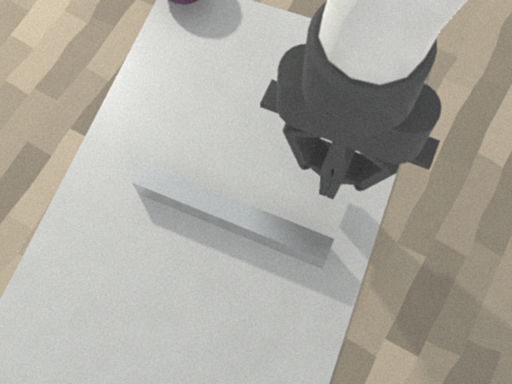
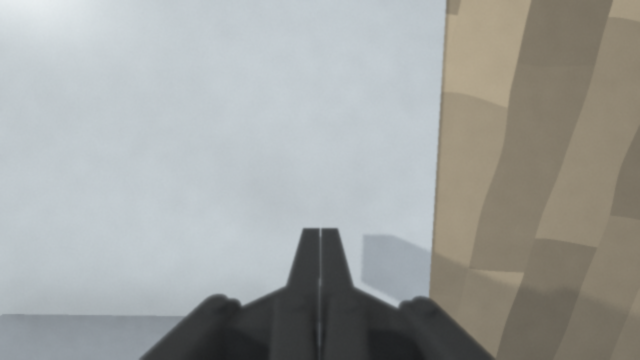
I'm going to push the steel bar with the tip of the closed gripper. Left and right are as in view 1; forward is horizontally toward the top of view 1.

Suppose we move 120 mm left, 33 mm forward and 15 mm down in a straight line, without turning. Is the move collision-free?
Yes.
